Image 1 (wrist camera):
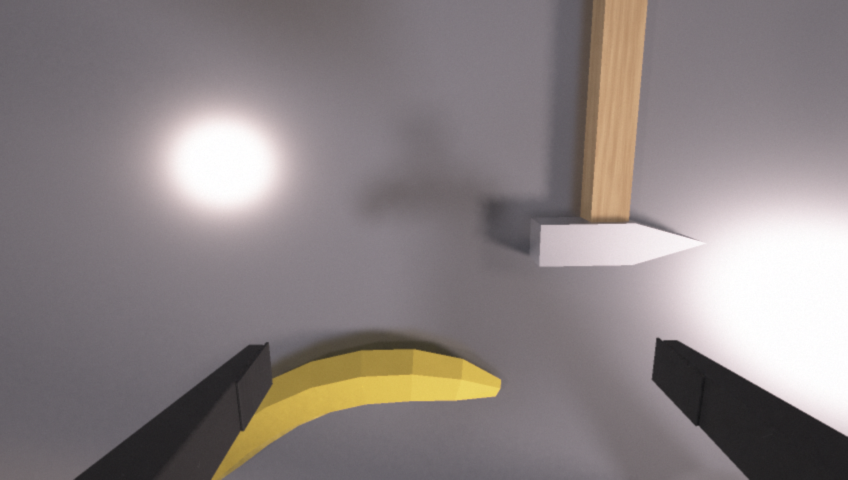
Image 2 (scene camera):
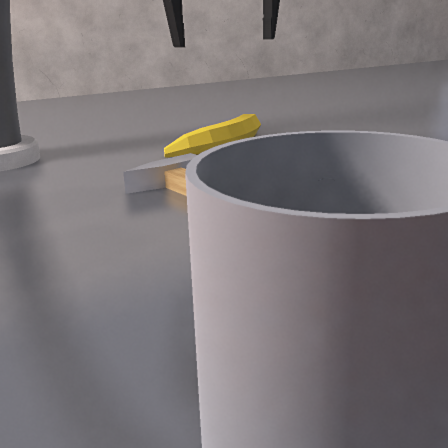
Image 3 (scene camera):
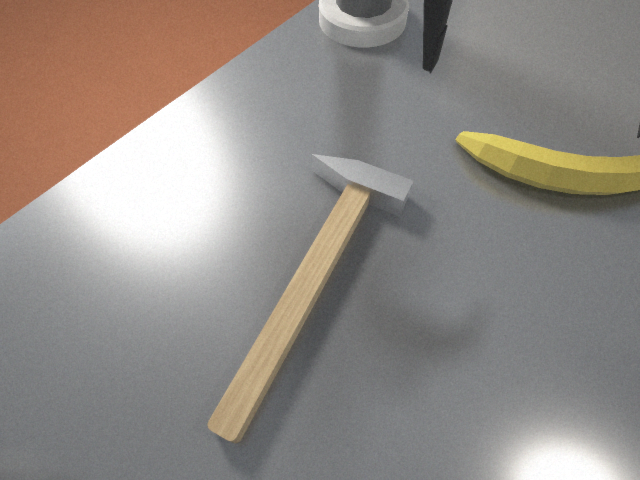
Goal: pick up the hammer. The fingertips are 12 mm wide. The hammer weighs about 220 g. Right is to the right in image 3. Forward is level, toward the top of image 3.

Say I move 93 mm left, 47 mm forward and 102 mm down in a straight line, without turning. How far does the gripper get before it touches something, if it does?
About 139 mm
